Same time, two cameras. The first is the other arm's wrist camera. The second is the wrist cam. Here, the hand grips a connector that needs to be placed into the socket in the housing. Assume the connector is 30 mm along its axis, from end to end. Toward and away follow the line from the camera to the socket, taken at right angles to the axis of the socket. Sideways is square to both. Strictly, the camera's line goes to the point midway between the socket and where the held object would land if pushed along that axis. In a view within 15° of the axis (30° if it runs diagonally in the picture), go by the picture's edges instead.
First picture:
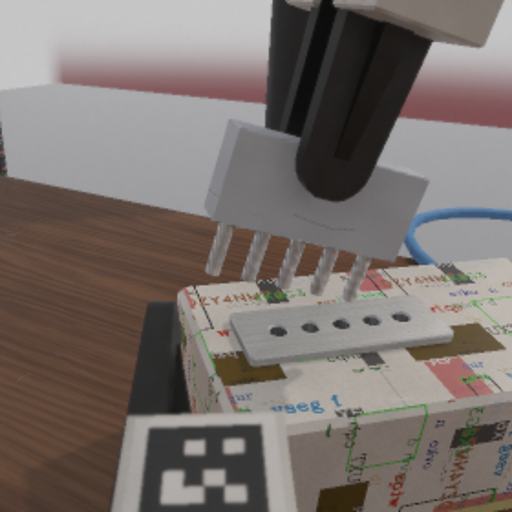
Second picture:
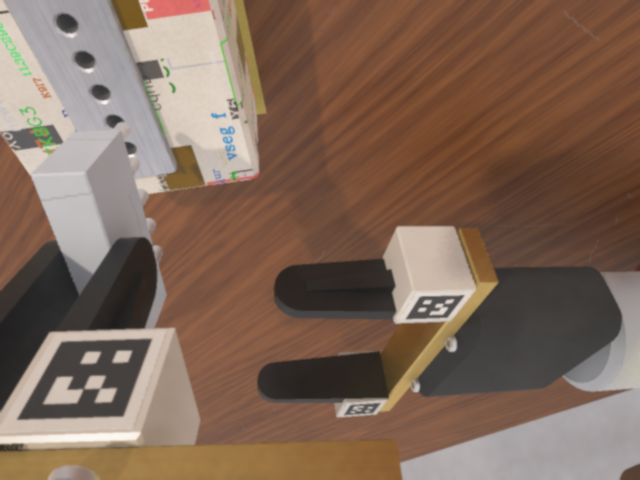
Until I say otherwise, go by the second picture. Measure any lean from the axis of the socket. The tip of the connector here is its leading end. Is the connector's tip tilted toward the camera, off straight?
No.
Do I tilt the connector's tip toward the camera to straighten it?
Yes.
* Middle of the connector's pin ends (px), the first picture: (282, 286)
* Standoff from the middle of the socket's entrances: 14.6 mm
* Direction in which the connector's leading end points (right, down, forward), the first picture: [-0.28, 0.88, 0.39]
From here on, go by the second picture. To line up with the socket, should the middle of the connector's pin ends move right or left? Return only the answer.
Left
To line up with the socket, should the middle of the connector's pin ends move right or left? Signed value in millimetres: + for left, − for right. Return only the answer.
13.2
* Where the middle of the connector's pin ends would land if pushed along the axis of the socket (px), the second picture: (148, 154)
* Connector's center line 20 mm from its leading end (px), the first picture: (314, 198)
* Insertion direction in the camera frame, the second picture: [-0.11, -0.75, 0.65]
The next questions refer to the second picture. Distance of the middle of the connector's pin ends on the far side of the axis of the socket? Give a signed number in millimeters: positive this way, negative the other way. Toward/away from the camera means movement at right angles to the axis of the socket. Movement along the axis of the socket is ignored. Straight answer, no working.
13.3
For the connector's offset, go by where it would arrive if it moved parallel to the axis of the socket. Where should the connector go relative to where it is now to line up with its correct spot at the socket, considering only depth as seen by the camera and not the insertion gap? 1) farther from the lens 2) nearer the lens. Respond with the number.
2
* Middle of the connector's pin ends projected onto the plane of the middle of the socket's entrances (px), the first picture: (275, 342)
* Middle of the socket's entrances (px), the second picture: (100, 94)
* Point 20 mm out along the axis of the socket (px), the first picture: (354, 248)
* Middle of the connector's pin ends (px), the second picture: (141, 194)
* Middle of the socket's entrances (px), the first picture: (341, 323)
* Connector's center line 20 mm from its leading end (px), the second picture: (112, 243)
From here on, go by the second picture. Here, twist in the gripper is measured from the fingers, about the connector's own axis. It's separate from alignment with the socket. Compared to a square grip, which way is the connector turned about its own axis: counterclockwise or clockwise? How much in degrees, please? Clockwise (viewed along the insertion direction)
0°
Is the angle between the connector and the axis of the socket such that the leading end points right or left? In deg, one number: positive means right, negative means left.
12
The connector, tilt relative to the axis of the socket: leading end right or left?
Right
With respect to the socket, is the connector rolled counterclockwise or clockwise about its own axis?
Clockwise
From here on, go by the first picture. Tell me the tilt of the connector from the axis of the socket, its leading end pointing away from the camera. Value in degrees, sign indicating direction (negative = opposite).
-11
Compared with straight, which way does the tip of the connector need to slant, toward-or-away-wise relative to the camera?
Away from the camera
